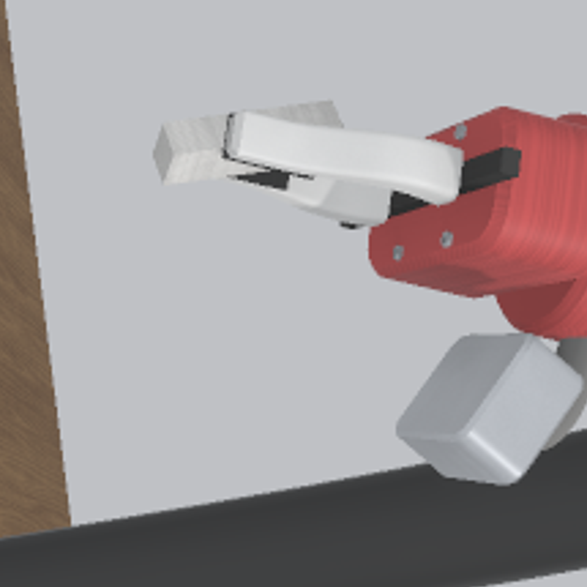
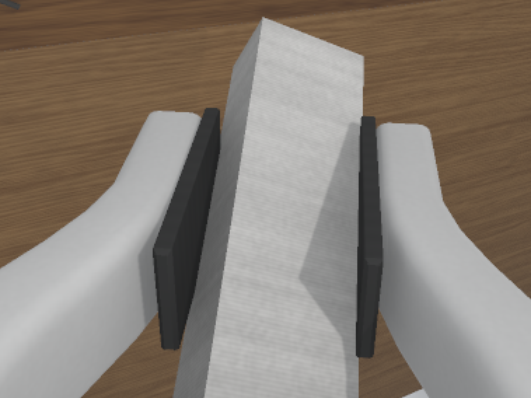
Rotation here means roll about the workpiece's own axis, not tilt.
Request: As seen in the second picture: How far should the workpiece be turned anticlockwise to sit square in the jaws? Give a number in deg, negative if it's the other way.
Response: 25
